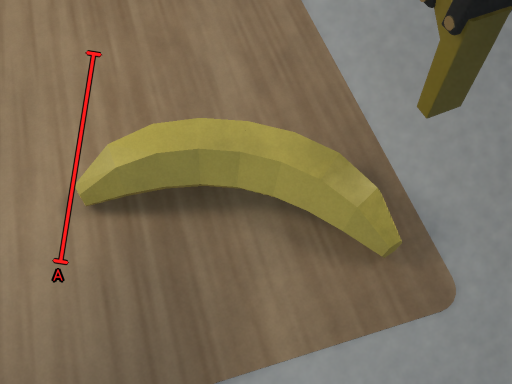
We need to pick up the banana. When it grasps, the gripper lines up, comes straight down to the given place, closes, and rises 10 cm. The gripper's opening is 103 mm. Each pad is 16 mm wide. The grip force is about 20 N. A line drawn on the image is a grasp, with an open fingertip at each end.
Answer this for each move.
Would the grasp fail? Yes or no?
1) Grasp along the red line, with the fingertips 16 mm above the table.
Yes
